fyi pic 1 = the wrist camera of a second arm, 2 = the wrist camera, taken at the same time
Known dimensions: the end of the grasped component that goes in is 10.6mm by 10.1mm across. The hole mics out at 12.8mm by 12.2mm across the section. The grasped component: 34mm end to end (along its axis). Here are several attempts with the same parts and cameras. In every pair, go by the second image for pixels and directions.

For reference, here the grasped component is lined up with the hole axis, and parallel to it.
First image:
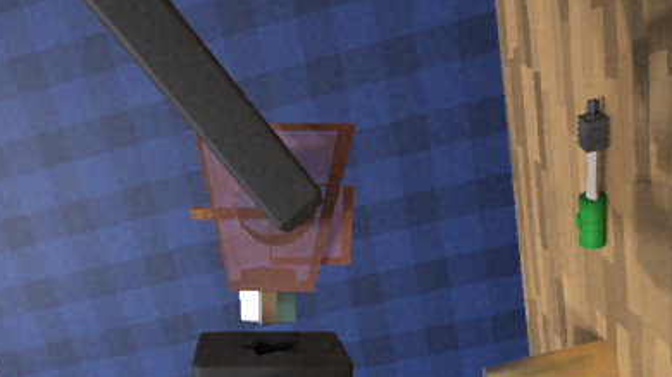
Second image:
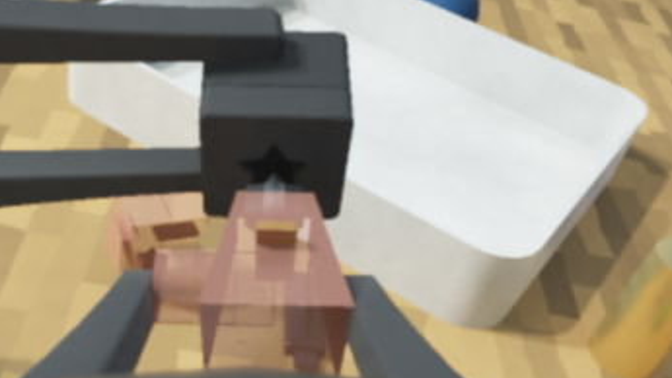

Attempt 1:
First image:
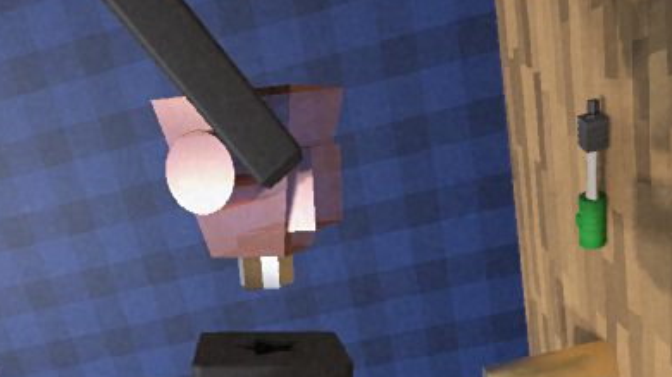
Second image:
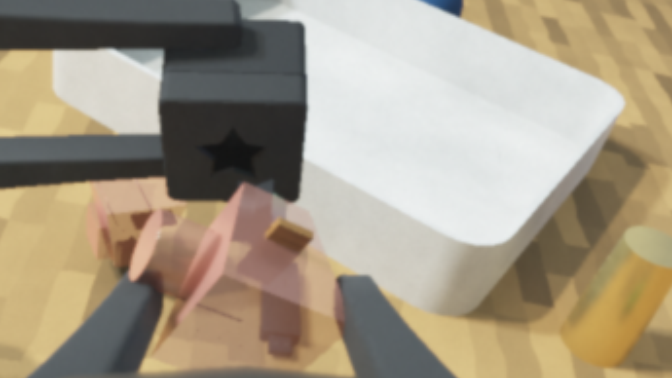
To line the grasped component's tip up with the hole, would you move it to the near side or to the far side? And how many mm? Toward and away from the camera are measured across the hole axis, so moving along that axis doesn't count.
Far side, 1 mm
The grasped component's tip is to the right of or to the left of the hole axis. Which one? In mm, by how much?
Right, 5 mm
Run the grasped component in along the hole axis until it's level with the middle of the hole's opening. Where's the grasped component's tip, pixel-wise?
(258, 154)
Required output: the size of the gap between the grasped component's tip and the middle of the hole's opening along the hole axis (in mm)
11 mm
